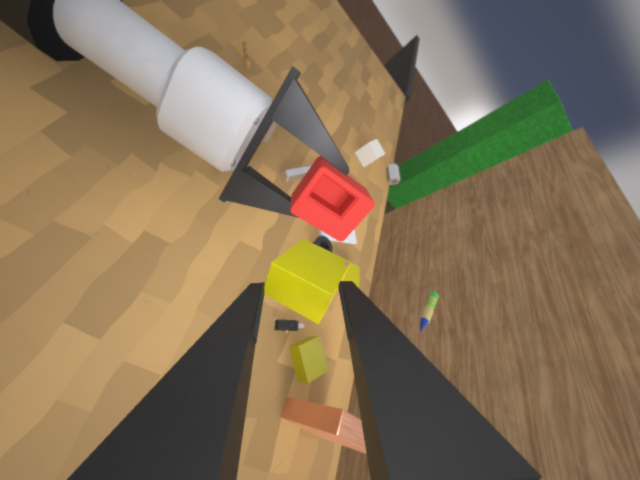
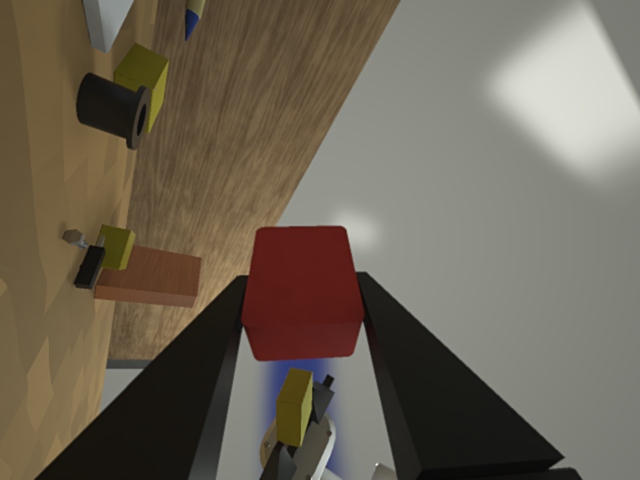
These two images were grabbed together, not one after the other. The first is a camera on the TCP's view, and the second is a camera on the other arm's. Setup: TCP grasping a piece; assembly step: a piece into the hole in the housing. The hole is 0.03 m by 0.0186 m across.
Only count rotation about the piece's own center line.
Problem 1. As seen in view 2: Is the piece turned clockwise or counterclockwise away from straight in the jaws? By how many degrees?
Counterclockwise, 20.0°

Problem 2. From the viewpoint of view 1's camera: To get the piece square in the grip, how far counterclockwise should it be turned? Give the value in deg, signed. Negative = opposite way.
20.0

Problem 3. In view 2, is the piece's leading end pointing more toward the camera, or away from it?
Toward

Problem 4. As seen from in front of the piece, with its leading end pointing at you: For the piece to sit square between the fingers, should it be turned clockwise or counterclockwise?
Clockwise

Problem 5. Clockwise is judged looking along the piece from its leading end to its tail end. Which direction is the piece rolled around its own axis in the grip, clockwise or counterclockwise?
Counterclockwise
